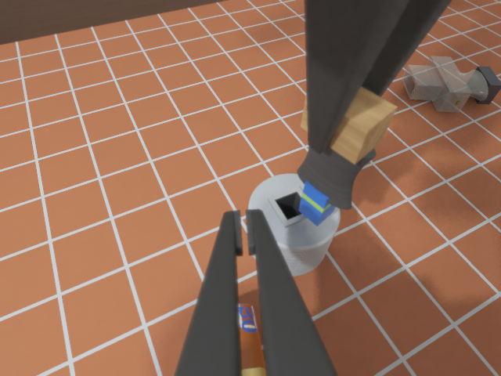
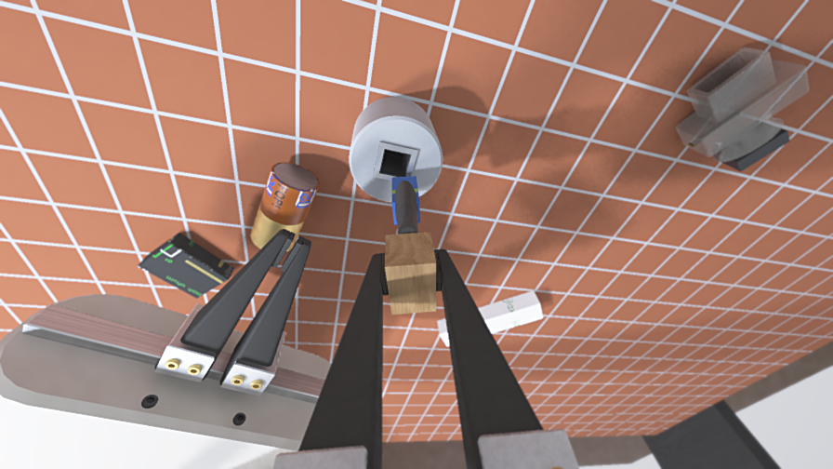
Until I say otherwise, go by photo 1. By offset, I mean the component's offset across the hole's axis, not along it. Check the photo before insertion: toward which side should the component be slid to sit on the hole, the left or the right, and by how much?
The left, 12 mm
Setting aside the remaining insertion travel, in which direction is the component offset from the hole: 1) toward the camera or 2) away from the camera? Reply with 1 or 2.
1
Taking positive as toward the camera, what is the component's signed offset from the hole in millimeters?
+2 mm
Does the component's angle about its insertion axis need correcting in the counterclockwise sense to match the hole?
No.
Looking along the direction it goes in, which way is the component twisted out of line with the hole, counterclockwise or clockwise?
It's twisted 17.4° counterclockwise out of line.
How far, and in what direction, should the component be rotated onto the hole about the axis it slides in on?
17.4 degrees clockwise
